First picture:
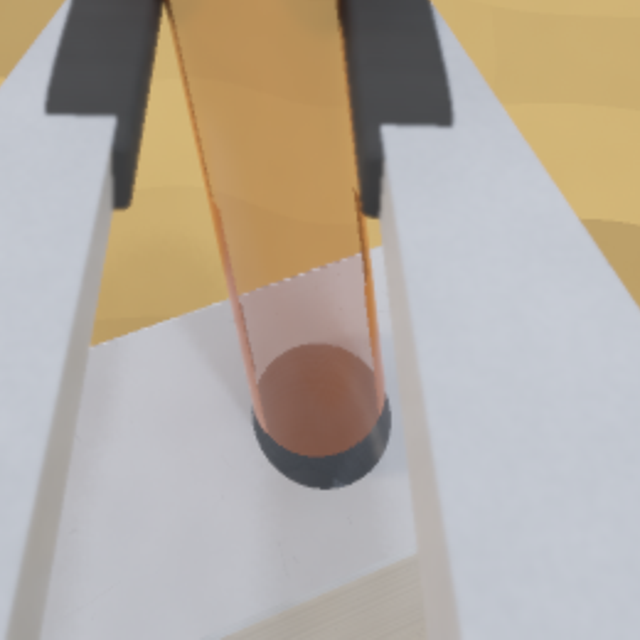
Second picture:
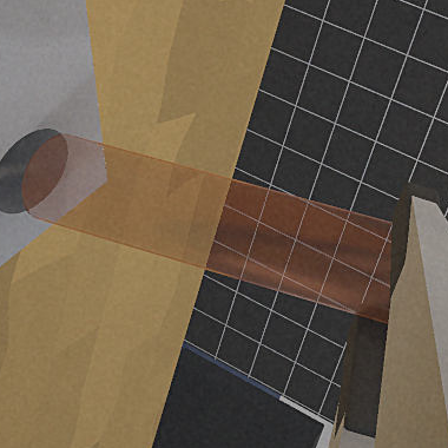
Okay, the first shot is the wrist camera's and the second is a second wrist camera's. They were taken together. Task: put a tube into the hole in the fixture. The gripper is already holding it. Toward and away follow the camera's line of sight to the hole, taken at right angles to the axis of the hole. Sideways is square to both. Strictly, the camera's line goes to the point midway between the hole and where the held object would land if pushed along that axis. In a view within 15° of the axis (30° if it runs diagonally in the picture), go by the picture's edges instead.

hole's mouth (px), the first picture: x=321, y=412
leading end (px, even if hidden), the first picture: x=318, y=391
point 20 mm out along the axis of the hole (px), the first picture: x=329, y=345
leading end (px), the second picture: x=51, y=175
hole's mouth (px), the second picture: x=31, y=171
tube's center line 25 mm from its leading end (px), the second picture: x=153, y=204
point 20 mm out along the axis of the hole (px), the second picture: x=104, y=209
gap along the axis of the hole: 4.3 mm
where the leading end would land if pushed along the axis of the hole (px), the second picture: x=36, y=167
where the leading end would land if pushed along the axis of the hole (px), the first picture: x=317, y=404
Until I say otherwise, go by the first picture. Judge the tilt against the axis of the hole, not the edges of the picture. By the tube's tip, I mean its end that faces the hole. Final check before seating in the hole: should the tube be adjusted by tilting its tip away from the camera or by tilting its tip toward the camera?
It should be adjusted by tilting its tip 4° away from the camera.
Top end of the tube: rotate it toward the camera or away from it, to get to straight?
Toward
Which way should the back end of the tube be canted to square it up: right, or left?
It should be canted right.
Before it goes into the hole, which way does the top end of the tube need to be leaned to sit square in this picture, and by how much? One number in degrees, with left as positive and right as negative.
-9°
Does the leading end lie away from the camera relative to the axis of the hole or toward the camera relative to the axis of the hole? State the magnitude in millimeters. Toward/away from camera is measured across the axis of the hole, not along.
1.0 mm away
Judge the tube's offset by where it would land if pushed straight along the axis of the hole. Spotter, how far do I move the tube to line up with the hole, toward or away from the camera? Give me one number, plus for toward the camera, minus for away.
+1.0 mm
